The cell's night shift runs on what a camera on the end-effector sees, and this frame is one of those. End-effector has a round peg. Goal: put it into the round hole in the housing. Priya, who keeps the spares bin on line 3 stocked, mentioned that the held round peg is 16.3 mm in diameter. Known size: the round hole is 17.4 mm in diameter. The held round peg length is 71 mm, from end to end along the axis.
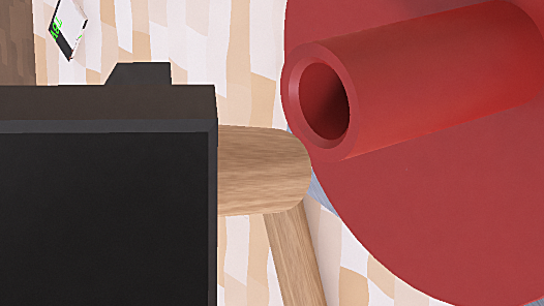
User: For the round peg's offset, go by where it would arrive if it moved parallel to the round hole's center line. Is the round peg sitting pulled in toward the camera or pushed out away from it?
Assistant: Pulled in toward the camera, 13 mm.
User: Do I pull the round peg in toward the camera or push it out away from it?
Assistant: Push it out away from the camera, 13 mm.
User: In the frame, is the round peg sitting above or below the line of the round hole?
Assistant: Below
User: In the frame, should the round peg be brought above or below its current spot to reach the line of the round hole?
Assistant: Above
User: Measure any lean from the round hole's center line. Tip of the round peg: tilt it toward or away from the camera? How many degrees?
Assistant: Toward, 29.6°
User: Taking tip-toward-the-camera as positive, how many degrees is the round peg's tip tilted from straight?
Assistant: -29.6 degrees
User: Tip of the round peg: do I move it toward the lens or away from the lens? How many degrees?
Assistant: Toward the lens, 29.6°
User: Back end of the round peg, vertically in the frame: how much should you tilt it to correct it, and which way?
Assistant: 8.3°, down
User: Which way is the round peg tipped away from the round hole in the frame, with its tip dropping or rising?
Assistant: dropping
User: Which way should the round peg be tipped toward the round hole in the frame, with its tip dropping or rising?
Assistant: rising
